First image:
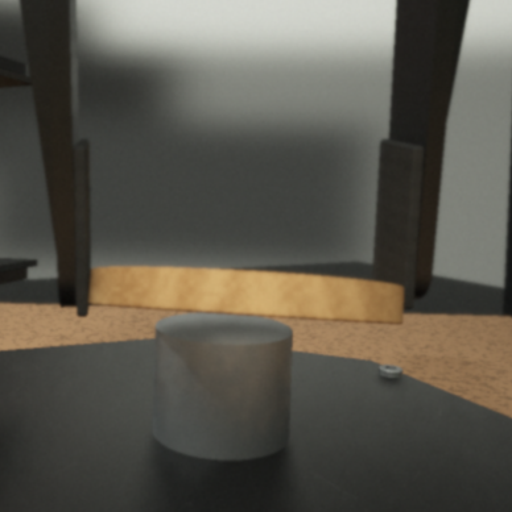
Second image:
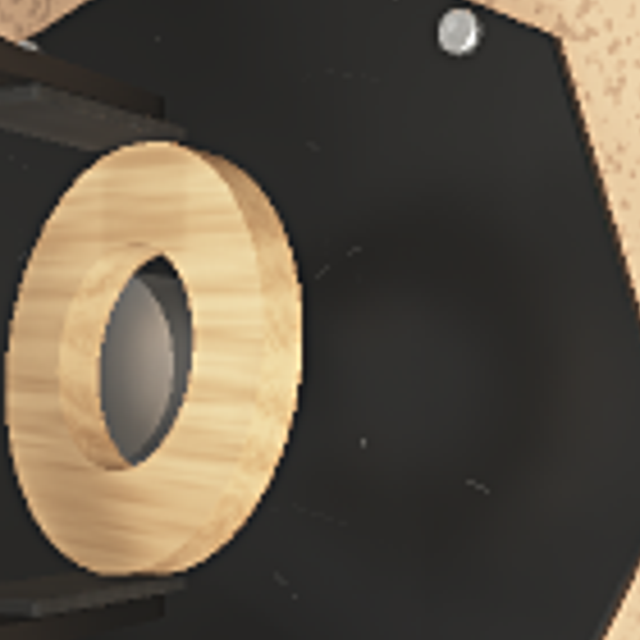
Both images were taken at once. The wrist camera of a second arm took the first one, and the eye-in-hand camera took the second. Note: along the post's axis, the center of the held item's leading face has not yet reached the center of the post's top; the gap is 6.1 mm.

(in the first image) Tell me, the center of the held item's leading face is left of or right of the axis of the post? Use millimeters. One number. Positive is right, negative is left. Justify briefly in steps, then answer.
Leading end at (241, 314), post at (223, 327)
Gap along the axis ≈ 6.1 mm
Pushed straight on, it lands at (240, 351)
Its miss has a component of 17.6 px right
Scale that way ≈ 5.75 px/mm
Offset = 17.6 / 5.75 = 3.1 mm
Answer: 3.1
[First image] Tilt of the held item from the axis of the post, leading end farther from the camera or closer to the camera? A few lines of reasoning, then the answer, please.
If it were straight, the held item would be seen about 78° from end-on
It's seen about 90° from end-on
Its rear end leans 90 - 78 = 12° farther from the camera, so its leading end points closer to the camera
Answer: closer
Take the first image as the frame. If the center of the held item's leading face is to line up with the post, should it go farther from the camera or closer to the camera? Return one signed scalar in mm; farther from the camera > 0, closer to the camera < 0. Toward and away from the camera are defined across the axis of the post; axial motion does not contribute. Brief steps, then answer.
The first image: leading end at (241, 314), post at (223, 327)
The second image: leading end at (163, 361), post at (96, 368)
Let g be the gap along the axis, d the offset away from the first image's camera, and s the offset to the right in the first image
s ≈ 3.1 mm
In the first image it looks 2.2 mm out along the axis: 0.97 g + 0.23 d = 2.2
In the second image it looks -7.4 mm out along the axis: 0.71 g + 0.7 d - 0.07 s = -7.4
Solving: g = 6.2 mm, d = -16.5 mm
Answer: 16.5
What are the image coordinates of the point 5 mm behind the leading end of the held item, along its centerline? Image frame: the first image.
(243, 283)
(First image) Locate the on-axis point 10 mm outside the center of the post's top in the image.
(225, 274)
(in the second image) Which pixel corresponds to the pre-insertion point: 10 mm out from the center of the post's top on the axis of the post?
(35, 363)
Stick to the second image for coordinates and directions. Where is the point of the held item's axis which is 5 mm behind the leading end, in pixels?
(126, 357)
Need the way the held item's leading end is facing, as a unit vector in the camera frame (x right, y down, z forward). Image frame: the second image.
[0.65, 0.08, 0.75]
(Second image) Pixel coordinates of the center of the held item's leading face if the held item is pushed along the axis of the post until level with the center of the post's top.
(198, 365)
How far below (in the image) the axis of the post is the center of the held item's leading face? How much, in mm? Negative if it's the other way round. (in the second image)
-1.5
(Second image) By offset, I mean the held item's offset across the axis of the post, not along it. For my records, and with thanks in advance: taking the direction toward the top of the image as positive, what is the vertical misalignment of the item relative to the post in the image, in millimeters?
+1.5 mm
